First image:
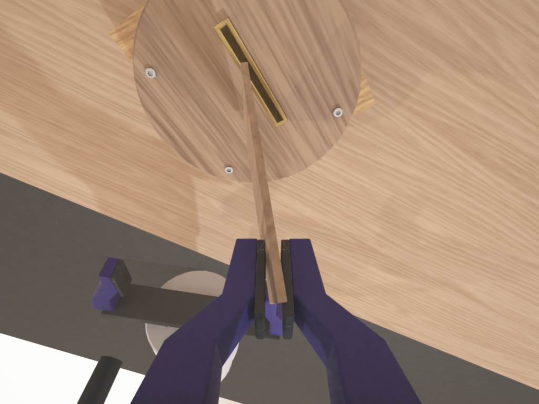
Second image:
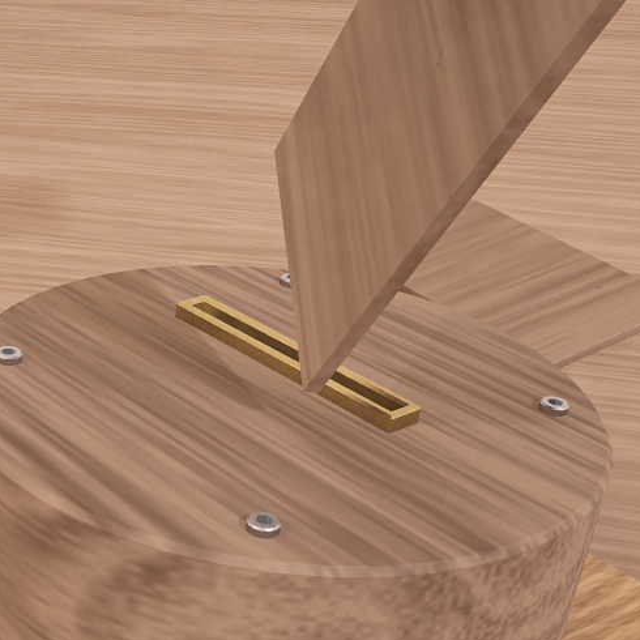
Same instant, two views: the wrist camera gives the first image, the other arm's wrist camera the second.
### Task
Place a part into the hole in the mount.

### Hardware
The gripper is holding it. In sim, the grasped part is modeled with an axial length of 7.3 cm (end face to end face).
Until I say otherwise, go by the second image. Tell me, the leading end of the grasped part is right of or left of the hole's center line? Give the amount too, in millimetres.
left, 1.2 mm

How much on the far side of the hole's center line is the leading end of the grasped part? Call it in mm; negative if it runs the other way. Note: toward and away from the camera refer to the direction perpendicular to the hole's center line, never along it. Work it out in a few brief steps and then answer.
The second image: tip at [294, 266], hole at [290, 350]
The first image: tip at [246, 105], hole at [254, 79]
Let g be the gap along the axis, d the offset away from the second image's camera, and s the offset to the right in the second image
s ≈ -1.2 mm
In the second image it looks 11.9 mm out along the axis: 0.91 g + 0.41 d = 11.9
In the first image it looks 9.7 mm out along the axis: 0.29 g - 0.95 d + 0.13 s = 9.7
Solving: g = 15.6 mm, d = -5.6 mm
Answer: -5.6

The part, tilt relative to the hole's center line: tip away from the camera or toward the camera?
away

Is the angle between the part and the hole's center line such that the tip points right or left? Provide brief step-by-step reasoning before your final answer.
Tip at [294, 266]
30 mm back along its center line: [387, 124]
If it were straight, that would be at [324, 54]
The difference has a component of 70.3 px right
At about 7.8 px/mm, that's 70.3 / 7.8 = 9.0 mm
Its back end leans asin(9.0 / 30) = 17° that way, so its tip points left
Answer: left

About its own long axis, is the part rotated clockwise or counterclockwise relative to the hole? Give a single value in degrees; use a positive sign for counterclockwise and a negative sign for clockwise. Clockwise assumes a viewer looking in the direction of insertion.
-31
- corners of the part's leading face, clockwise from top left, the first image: [240, 62], [247, 61], [250, 135], [245, 135]
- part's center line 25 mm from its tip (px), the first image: [254, 162]
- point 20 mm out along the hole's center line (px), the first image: [252, 96]
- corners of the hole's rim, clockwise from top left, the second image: [190, 302], [204, 299], [405, 404], [390, 409]
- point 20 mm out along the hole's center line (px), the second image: [308, 226]
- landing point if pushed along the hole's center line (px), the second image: [280, 364]
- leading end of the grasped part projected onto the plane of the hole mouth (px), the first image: [248, 91]

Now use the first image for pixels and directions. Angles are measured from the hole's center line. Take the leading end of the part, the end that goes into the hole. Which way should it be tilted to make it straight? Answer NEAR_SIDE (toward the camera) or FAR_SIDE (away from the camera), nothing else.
FAR_SIDE

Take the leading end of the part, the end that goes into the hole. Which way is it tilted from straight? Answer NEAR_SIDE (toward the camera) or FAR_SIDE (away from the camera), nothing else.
NEAR_SIDE

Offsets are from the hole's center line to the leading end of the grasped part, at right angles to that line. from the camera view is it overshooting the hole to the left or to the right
to the left

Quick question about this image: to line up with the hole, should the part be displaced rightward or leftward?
It should be displaced rightward.

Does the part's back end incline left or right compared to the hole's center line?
right

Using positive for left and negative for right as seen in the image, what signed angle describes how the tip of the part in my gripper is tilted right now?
14°
